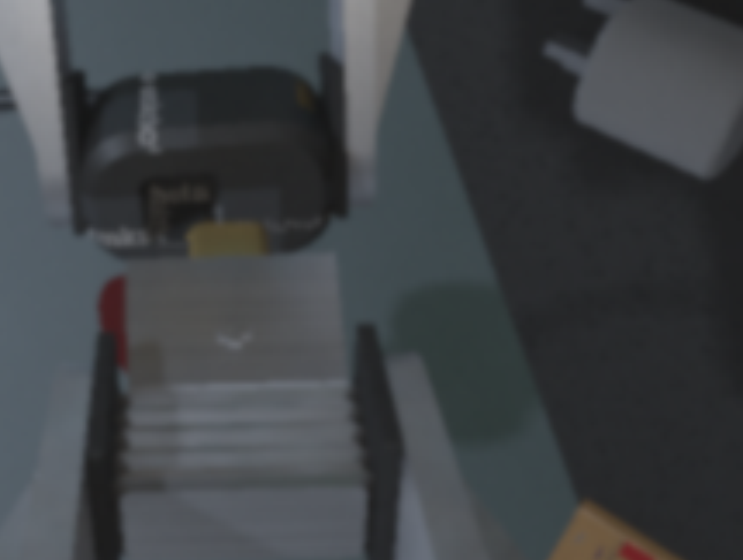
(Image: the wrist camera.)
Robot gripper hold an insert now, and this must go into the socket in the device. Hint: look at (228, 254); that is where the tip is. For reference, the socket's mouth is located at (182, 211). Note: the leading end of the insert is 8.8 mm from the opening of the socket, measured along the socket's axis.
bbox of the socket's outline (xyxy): [141, 175, 222, 245]
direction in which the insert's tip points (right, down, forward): [-0.01, -0.59, 0.81]

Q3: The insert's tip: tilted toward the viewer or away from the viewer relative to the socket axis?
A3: away

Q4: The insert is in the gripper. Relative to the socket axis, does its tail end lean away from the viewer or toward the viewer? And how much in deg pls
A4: 2° toward

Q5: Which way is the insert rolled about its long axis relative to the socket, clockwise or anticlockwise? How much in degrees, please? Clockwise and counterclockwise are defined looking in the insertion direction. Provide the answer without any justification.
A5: 2° clockwise

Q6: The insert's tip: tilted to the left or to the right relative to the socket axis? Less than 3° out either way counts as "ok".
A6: ok
